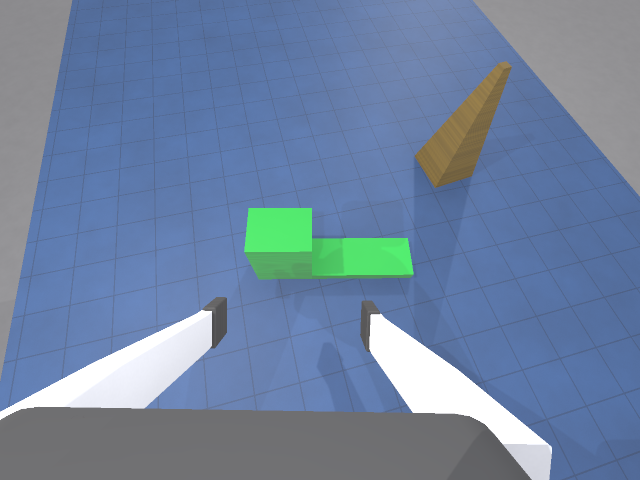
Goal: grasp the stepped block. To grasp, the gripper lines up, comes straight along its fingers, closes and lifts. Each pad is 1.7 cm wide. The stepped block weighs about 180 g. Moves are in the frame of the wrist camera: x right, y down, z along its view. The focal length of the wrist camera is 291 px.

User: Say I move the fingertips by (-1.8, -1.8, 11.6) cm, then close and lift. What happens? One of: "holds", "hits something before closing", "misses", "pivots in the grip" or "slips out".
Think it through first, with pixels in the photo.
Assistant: Open fingertips: (247, 264) and (323, 266)
Their height above the table: 2.6 cm
Way in: clear.
The fingers overlap it by 2.7 cm from their tips.
Width at the pads: 5.4 cm
Once gripped, the pads press on it head-on.
Weight: about 180 g
Center of mass: (301, 249)
The pads can hold that.
Answer: holds

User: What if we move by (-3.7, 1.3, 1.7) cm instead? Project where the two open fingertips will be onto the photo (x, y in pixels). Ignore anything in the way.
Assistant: (174, 329) and (295, 331)

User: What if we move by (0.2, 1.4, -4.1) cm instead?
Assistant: (198, 376) and (379, 380)

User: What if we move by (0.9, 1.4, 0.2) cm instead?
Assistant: (244, 339) and (376, 342)

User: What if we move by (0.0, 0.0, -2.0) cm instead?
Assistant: (213, 326) and (366, 329)

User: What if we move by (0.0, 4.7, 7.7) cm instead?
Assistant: (257, 348) and (347, 350)

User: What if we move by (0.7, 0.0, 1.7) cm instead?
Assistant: (248, 307) and (369, 310)

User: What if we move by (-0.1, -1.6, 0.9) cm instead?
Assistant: (230, 283) and (356, 286)

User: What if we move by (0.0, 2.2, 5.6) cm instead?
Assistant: (251, 325) and (350, 327)
